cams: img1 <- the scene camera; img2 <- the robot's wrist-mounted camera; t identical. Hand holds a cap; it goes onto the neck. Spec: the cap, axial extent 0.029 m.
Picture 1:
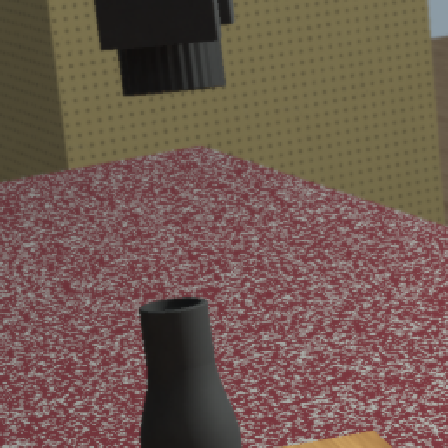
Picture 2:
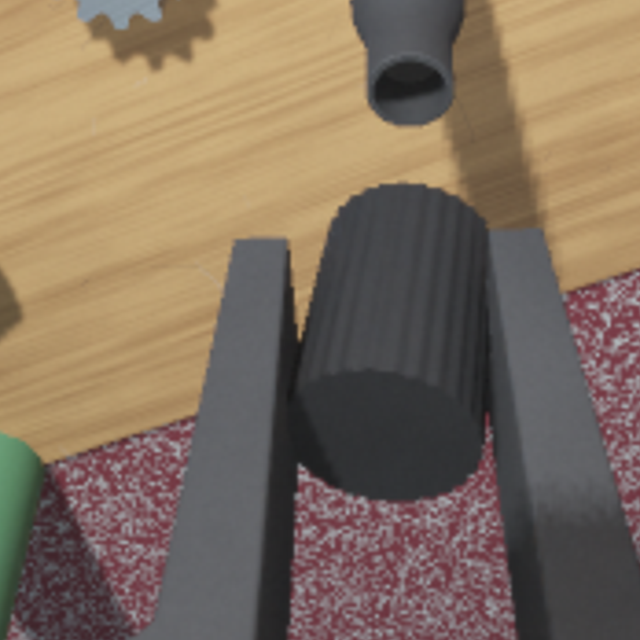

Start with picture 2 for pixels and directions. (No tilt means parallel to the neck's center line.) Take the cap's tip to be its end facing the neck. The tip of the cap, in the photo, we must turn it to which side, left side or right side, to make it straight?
left
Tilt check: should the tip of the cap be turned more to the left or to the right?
left
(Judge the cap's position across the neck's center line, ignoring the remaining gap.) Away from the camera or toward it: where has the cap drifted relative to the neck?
Toward it
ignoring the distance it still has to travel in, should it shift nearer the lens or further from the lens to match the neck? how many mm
further from the lens, 6 mm
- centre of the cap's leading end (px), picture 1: [174, 91]
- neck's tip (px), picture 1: [173, 304]
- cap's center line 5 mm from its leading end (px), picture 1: [171, 66]
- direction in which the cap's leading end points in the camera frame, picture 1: [0.11, 0.99, 0.13]
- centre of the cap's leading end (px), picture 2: [410, 247]
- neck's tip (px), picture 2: [410, 92]
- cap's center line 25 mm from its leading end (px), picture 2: [385, 409]
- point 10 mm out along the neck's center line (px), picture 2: [410, 127]
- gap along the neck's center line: 44 mm
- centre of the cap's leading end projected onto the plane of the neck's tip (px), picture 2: [407, 61]
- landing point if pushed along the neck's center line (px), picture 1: [201, 301]
